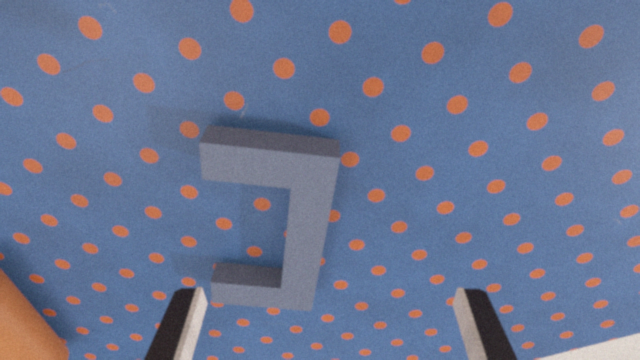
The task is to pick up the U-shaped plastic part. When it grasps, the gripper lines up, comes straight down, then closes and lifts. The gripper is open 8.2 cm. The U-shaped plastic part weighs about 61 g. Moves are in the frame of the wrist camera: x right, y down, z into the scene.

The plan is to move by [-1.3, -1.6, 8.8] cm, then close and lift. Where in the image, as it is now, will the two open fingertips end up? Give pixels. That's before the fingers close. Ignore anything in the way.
[228, 220] and [375, 219]

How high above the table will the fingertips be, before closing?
0.5 cm

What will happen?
It's held firmly, and lifts cleanly.

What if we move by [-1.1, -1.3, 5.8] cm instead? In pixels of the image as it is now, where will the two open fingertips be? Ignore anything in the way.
[218, 232] and [389, 232]
